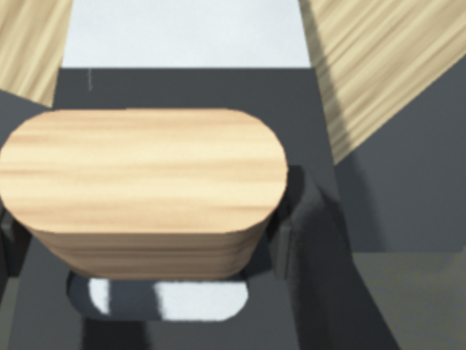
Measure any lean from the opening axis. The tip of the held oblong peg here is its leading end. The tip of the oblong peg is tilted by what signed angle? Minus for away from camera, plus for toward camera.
-22°
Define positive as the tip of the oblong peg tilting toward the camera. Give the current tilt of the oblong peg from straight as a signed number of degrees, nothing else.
-22
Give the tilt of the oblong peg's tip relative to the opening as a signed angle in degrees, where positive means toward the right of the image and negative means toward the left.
+2°
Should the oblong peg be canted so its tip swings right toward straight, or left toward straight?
Left
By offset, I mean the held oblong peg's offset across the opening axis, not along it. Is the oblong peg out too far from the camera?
Yes
